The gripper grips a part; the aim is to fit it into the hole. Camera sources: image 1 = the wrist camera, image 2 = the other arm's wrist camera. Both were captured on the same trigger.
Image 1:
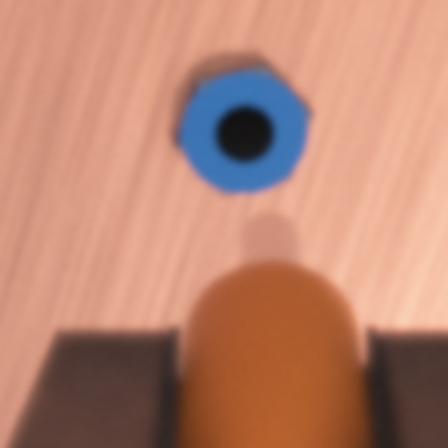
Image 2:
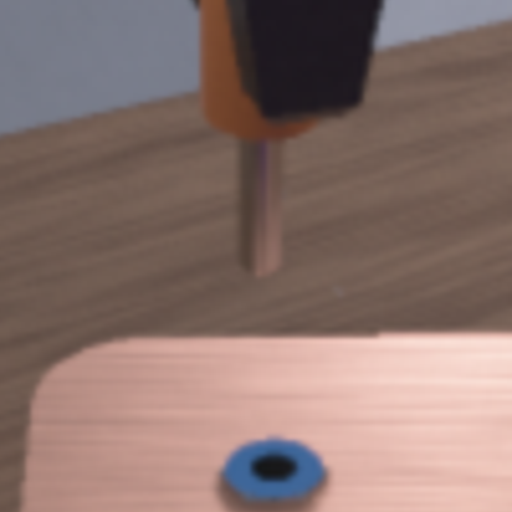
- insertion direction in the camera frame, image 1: [-0.07, -0.35, 0.93]
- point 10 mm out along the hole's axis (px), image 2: (273, 389)
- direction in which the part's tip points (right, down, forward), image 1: [0.00, -0.35, 0.94]
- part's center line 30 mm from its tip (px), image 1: (273, 429)
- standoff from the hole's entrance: 24.8 mm
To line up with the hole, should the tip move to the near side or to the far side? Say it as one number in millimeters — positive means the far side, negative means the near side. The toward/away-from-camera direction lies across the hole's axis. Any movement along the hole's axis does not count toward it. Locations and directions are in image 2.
0.4
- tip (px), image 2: (260, 266)
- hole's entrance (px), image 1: (244, 133)
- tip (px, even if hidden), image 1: (269, 236)
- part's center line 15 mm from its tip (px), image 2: (261, 136)
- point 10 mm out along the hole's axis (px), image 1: (254, 177)
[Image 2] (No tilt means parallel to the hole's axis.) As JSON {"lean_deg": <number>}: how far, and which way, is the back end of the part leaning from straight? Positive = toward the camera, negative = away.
{"lean_deg": 4}
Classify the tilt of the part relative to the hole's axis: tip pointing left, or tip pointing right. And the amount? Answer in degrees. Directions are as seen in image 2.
left, 1°
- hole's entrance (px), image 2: (274, 468)
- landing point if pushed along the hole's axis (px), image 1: (244, 120)
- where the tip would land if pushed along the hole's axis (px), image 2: (264, 470)
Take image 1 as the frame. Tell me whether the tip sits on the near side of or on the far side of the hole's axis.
near side
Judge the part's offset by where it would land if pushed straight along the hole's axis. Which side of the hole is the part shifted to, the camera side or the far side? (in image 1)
The camera side, 1.1 mm.
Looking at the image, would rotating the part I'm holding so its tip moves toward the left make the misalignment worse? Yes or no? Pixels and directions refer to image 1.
No
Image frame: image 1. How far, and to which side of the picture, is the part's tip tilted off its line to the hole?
4° to the right
